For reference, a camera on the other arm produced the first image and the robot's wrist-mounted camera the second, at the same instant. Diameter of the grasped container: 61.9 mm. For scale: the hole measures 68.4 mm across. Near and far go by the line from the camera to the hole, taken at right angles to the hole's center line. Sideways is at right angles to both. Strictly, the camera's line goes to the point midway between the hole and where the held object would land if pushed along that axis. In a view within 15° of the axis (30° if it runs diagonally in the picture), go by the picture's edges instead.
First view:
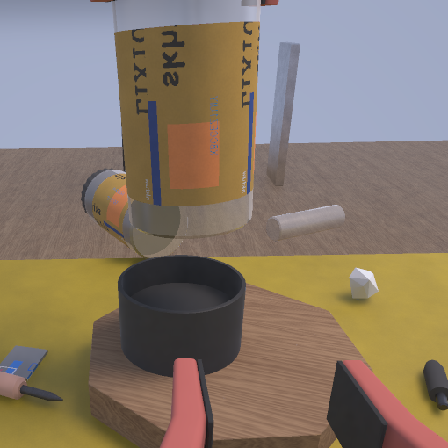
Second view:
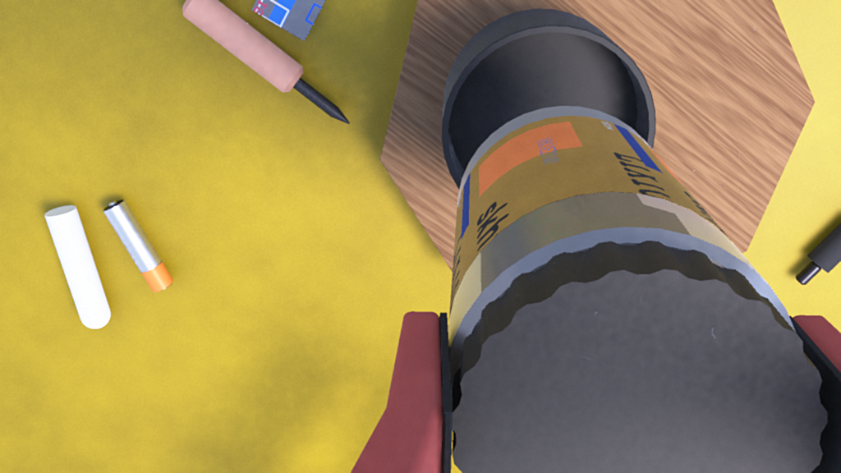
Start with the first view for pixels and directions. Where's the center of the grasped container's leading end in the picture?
(190, 219)
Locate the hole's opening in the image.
(181, 280)
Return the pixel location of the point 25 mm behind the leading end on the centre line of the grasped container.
(189, 169)
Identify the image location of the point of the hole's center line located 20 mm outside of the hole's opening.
(181, 247)
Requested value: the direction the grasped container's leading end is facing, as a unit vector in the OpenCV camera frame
[0.06, 0.88, 0.47]
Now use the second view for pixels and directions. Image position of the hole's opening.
(548, 133)
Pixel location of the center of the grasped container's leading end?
(560, 206)
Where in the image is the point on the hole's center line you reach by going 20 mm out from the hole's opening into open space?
(554, 151)
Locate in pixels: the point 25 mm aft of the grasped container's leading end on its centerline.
(569, 235)
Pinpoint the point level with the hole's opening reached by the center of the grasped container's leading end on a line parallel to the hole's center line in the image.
(545, 165)
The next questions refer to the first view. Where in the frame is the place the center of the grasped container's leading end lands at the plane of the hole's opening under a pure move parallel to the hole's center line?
(188, 289)
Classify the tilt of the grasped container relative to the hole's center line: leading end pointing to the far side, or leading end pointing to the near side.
near side
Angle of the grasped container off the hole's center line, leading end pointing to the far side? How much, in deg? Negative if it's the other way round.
-2
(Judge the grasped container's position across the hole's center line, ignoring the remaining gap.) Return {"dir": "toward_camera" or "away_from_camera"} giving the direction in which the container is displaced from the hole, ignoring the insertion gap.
{"dir": "toward_camera"}
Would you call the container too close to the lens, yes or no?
Yes
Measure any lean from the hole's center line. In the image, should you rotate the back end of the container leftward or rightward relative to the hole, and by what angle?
Rightward, 2°
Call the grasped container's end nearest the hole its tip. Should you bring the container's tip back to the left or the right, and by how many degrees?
The left, 2°
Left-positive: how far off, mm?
-4 mm
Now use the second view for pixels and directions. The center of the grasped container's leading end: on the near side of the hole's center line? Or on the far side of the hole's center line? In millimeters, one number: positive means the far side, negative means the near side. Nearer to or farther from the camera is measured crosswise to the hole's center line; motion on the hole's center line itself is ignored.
10
